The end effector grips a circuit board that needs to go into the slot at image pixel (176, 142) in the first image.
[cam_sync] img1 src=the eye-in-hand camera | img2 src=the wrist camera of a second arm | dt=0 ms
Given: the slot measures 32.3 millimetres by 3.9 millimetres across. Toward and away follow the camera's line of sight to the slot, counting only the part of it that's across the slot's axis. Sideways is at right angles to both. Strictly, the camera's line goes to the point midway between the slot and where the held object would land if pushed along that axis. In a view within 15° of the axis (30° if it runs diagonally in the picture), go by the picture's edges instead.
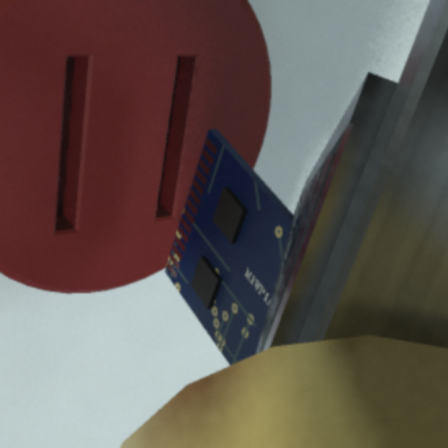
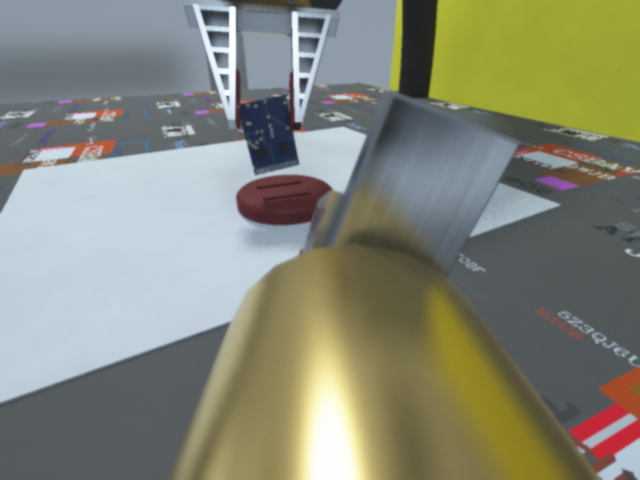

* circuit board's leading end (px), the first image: (188, 203)
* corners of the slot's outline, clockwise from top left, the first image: (179, 57), (197, 57), (173, 216), (156, 219)
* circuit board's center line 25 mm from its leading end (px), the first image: (259, 294)
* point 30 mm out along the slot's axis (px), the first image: (270, 214)
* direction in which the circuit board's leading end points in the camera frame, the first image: [-0.52, -0.66, 0.55]
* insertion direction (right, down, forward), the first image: [-0.61, -0.54, 0.58]
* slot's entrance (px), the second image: (287, 195)
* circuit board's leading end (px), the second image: (277, 170)
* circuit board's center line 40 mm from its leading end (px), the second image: (263, 106)
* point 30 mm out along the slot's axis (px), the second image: (285, 151)
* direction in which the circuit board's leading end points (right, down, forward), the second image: [0.16, 0.86, 0.48]
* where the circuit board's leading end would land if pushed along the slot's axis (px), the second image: (279, 193)
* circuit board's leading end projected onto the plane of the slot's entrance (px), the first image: (142, 165)
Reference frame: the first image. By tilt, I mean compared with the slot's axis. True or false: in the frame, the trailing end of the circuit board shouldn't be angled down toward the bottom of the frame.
True
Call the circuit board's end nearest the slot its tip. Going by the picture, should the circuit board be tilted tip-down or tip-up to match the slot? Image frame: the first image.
tip-down
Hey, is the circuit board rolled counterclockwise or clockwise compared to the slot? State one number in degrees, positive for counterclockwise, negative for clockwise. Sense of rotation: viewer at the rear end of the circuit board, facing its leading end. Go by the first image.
-3
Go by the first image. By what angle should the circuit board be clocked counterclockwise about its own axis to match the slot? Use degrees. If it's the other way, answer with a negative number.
3
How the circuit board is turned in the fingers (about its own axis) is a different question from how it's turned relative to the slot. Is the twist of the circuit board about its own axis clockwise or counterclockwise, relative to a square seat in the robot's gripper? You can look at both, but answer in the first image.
counterclockwise
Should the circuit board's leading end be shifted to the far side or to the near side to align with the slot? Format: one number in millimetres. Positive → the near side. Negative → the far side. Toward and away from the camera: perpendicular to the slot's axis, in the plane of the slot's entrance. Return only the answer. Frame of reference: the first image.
-3.0
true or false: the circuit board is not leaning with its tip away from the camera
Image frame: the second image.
true
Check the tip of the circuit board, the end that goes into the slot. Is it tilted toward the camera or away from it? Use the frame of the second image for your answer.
Toward the camera
